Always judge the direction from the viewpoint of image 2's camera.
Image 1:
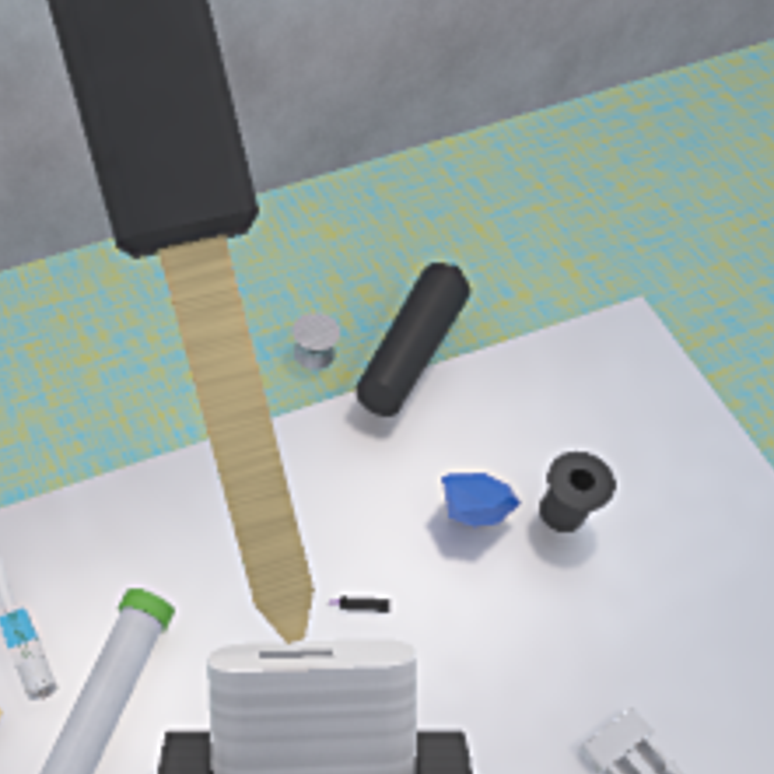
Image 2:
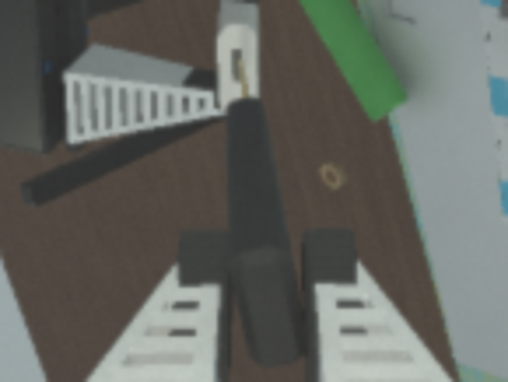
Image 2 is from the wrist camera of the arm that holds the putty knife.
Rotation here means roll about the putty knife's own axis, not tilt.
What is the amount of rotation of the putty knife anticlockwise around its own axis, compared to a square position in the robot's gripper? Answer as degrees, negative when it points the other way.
11
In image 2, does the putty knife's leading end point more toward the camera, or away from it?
away
